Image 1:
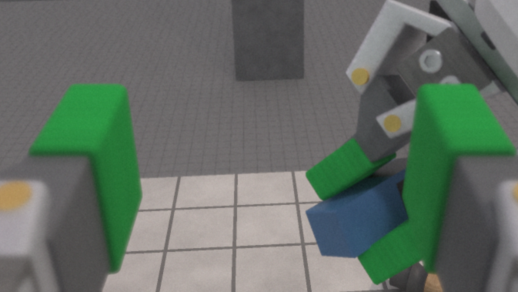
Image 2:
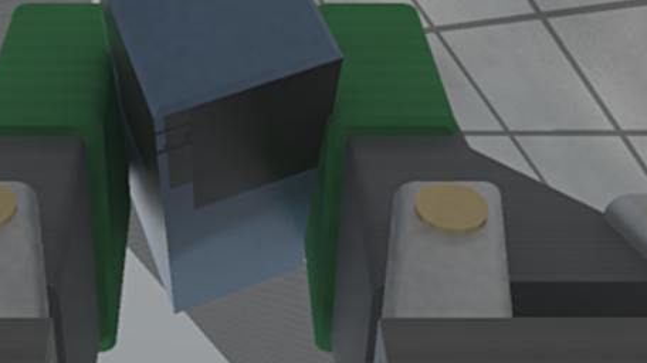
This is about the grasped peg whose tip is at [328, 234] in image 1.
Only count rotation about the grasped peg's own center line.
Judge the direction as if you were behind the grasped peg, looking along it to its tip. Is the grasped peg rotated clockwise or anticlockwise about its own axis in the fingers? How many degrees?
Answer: Anticlockwise, 21 degrees

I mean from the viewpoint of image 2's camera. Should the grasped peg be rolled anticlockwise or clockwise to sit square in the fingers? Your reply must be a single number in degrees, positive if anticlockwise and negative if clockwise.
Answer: -21

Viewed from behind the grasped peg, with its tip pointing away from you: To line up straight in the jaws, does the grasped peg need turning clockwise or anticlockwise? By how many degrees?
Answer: Clockwise, 21 degrees

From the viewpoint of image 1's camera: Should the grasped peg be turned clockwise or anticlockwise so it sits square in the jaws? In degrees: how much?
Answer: Anticlockwise, 21 degrees
